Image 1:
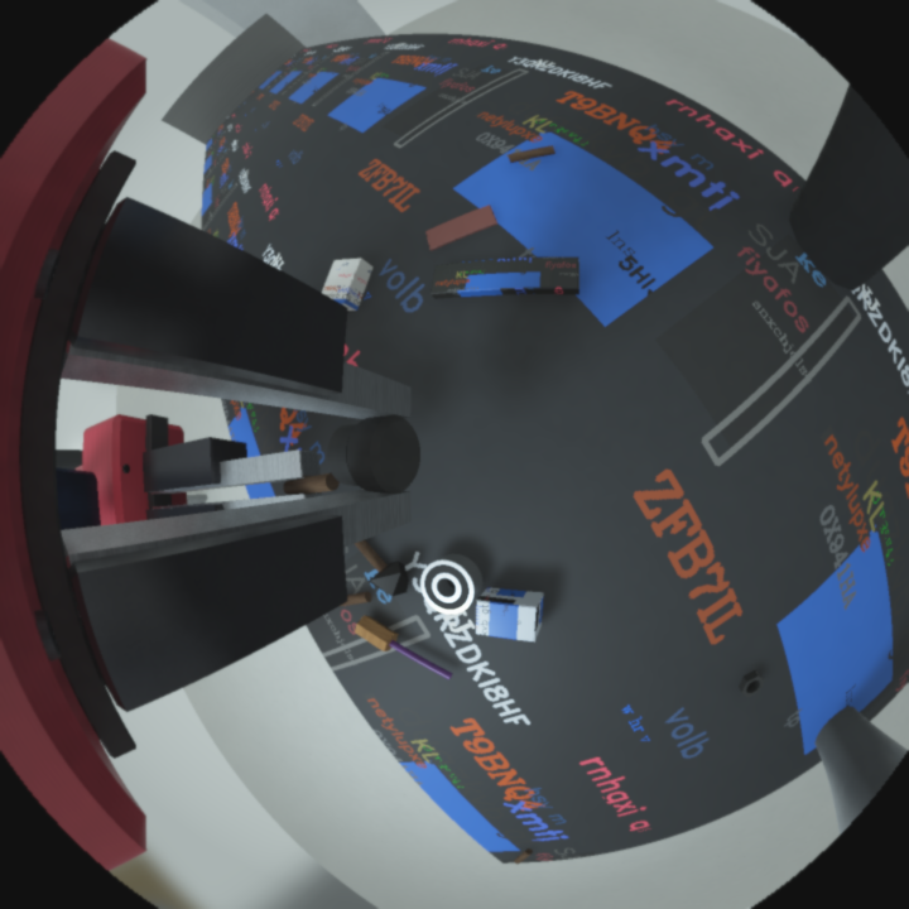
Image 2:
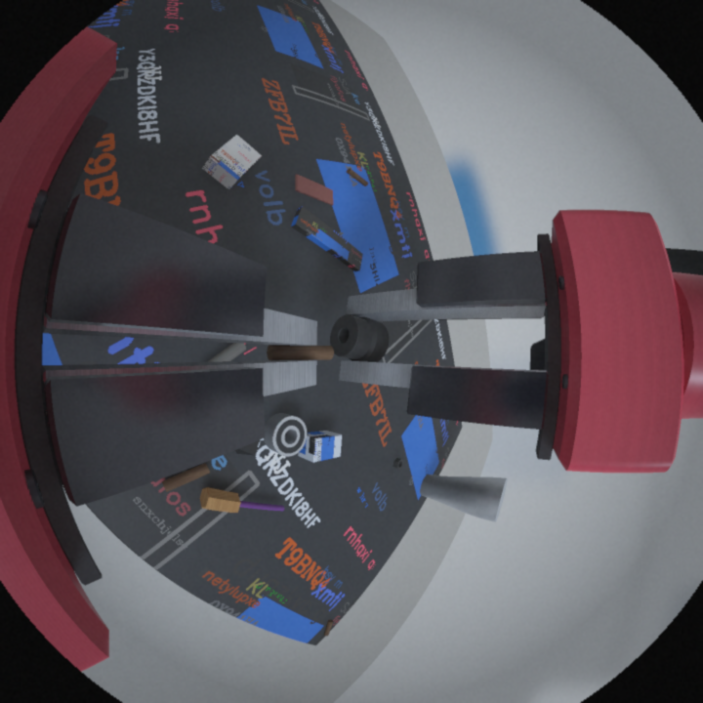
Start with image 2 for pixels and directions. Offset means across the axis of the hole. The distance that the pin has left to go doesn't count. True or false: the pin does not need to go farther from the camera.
False
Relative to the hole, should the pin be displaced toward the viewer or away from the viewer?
Away from the viewer
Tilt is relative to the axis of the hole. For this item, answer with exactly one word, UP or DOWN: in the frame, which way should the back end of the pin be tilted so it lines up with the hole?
UP
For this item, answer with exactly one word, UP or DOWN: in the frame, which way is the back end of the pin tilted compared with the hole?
DOWN
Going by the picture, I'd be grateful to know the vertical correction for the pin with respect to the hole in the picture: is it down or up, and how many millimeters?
Up, 10 mm
